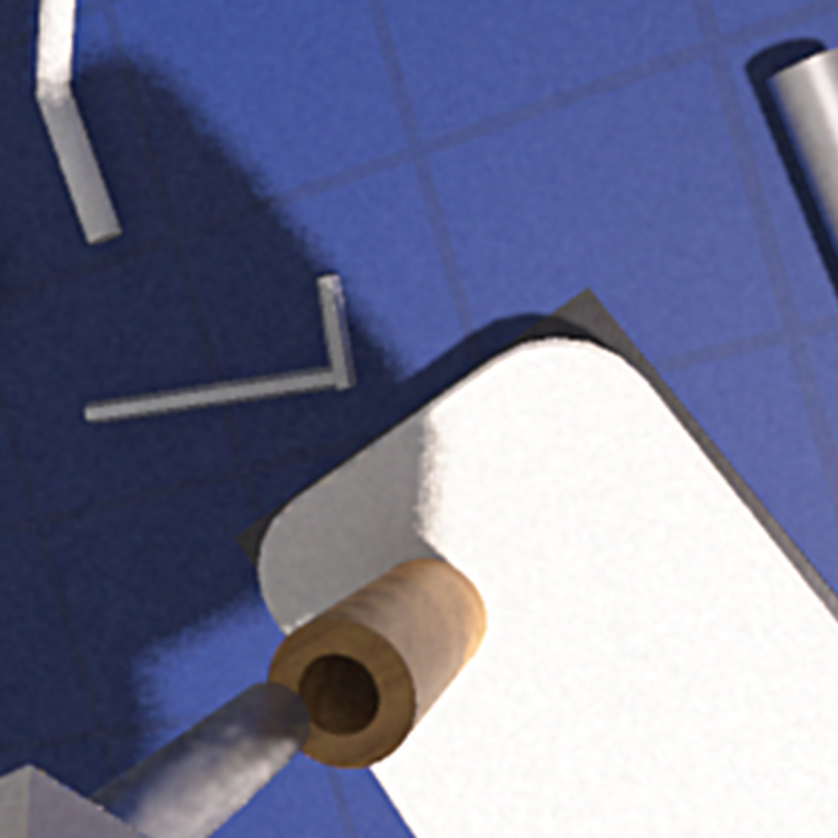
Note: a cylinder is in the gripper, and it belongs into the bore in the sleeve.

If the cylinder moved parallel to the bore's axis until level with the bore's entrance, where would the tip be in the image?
(272, 719)

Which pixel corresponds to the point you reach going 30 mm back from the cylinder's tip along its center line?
(145, 822)

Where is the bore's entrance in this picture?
(338, 694)

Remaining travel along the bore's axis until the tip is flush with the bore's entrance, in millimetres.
0 mm

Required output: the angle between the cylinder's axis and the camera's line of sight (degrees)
25°

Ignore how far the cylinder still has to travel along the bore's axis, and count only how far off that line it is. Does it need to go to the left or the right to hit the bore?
right

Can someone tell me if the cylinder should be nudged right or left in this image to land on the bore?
It should be nudged right.

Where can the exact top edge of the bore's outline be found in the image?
(338, 653)

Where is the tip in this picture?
(272, 720)

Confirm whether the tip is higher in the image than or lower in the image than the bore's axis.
Lower

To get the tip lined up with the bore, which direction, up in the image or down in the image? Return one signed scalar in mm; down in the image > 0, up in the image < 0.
-4

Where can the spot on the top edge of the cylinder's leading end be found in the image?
(272, 681)

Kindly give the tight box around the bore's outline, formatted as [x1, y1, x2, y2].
[298, 653, 380, 736]

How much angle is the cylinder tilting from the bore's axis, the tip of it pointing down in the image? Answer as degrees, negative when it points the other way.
0
